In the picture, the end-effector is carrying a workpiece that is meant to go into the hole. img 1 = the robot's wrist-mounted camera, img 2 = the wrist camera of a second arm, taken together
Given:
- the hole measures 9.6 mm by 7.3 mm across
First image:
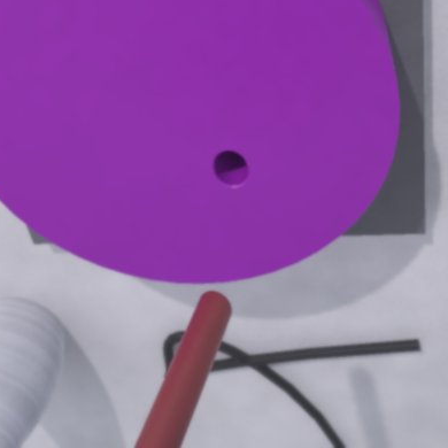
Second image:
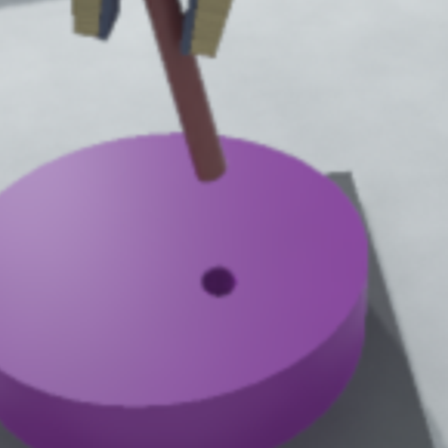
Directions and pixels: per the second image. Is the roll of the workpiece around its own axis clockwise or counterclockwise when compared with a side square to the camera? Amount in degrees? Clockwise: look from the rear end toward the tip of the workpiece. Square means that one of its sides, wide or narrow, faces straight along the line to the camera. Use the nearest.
Hard to tell from this view: probably between 33.0° clockwise and 5.0° clockwise. A closer look or another angle would help.

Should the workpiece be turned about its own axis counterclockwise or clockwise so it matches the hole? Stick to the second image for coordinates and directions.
counterclockwise

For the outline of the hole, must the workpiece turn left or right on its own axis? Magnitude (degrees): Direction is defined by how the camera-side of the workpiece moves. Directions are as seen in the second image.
right, 12.4°

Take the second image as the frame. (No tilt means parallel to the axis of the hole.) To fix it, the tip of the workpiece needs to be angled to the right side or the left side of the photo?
It needs to be angled to the left side.

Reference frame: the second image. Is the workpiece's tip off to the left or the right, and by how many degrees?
The right, 10.8°

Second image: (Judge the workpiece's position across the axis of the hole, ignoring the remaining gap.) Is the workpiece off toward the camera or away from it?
toward

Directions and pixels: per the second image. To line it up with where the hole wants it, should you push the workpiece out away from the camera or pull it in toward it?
Push out

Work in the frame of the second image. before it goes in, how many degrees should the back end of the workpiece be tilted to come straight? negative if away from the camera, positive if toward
+2.5°

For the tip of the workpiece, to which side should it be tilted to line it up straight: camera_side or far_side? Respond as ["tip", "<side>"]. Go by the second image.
["tip", "far_side"]
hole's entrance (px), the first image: (230, 169)
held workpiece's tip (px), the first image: (215, 307)
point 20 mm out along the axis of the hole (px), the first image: (220, 234)
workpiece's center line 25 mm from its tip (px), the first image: (164, 430)
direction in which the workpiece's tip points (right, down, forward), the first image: [0.35, -0.50, 0.79]
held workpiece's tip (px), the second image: (211, 170)
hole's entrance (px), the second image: (218, 281)
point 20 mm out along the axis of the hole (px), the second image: (214, 209)
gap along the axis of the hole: 33.6 mm
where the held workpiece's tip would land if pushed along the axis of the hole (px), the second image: (219, 296)
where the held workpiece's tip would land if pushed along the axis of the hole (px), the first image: (233, 187)

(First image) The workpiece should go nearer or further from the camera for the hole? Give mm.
Nearer, 4.8 mm.
